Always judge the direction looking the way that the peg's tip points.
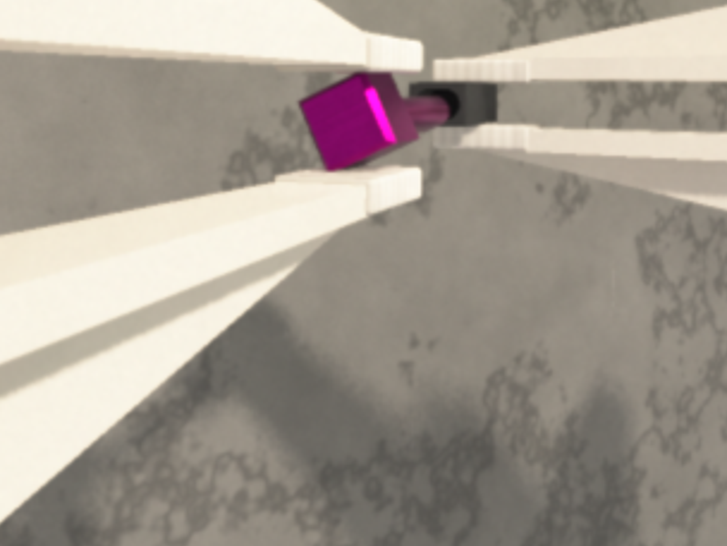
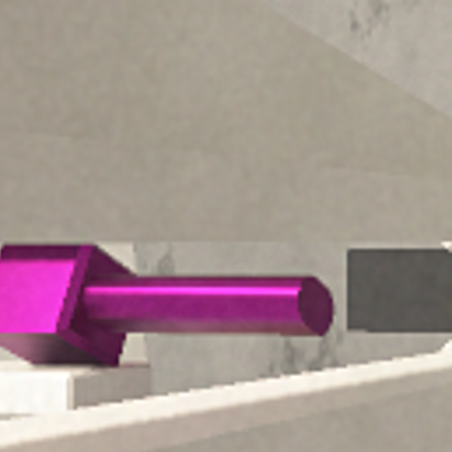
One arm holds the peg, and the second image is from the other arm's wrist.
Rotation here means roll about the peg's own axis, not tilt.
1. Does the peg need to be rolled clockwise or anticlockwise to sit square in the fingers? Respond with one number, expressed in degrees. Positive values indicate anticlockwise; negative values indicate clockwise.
-25
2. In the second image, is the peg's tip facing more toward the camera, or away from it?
toward
